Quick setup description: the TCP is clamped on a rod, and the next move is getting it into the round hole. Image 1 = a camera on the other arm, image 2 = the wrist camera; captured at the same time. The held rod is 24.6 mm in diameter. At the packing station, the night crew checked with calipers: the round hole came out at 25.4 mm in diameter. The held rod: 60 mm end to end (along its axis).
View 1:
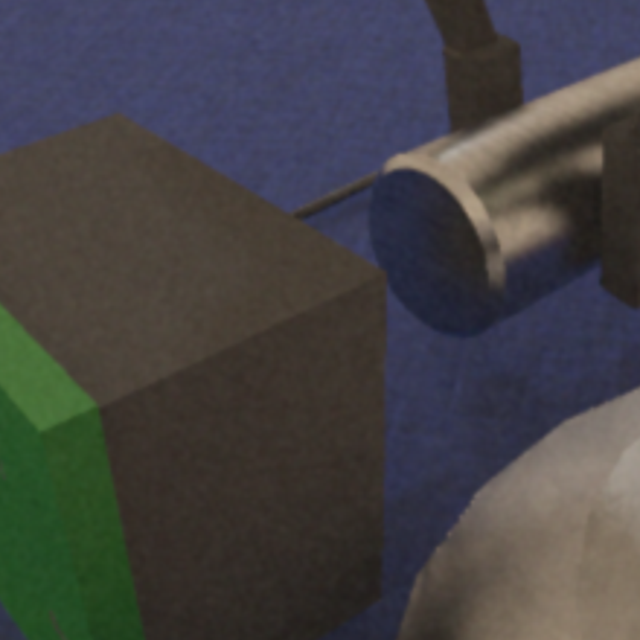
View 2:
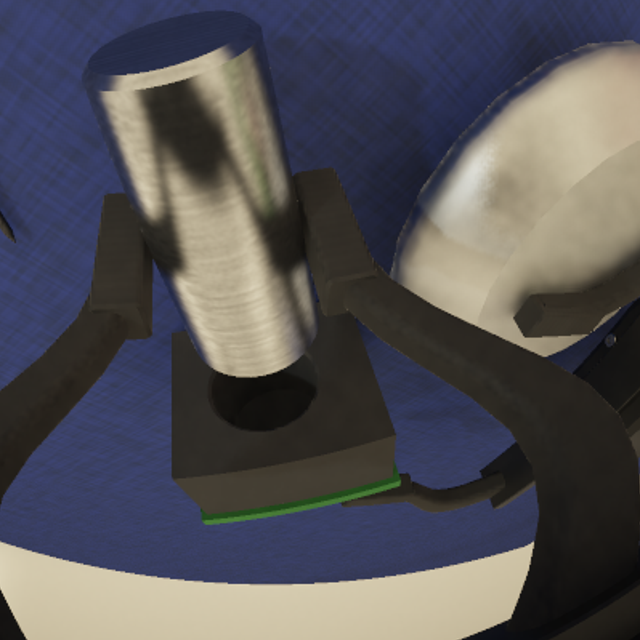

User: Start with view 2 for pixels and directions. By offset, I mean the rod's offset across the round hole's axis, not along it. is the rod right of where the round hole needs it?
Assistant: yes
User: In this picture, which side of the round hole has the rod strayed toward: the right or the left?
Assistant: It has strayed toward the right.
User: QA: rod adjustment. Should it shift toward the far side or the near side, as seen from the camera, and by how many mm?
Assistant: Far side, 3.8 mm
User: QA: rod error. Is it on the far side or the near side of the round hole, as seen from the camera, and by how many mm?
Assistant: Near side, 3.8 mm
